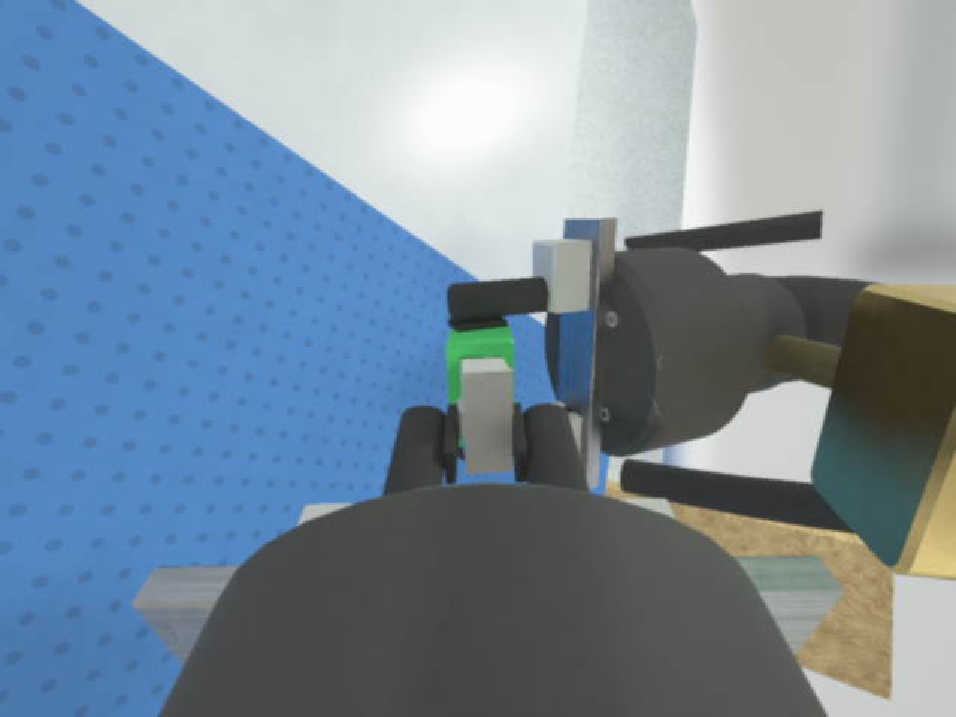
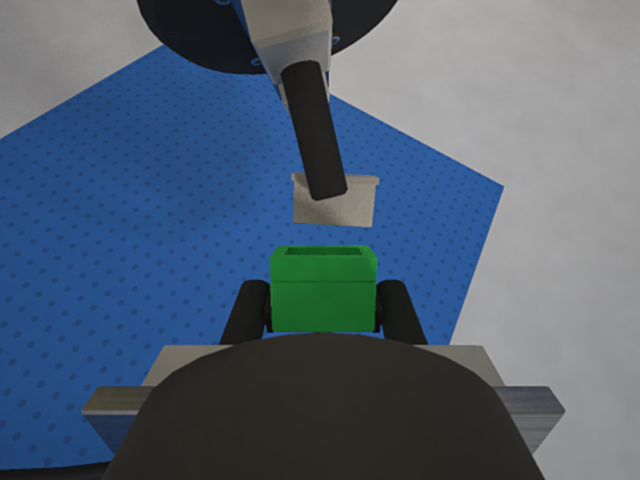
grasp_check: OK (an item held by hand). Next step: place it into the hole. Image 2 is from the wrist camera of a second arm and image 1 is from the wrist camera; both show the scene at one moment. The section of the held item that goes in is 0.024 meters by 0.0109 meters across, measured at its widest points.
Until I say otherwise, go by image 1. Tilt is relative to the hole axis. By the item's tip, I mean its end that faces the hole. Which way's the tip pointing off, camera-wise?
Away from the camera.

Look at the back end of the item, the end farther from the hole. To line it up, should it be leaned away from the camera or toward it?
Away

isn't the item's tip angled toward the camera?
no

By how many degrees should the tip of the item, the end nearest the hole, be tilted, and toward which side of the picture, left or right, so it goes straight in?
6° to the right

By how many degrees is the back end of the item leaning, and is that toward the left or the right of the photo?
6°, toward the right.

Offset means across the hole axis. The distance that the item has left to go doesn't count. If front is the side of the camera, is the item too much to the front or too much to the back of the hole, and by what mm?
Too much to the front, 2.9 mm.

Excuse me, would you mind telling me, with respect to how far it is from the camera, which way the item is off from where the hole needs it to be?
Too near the camera
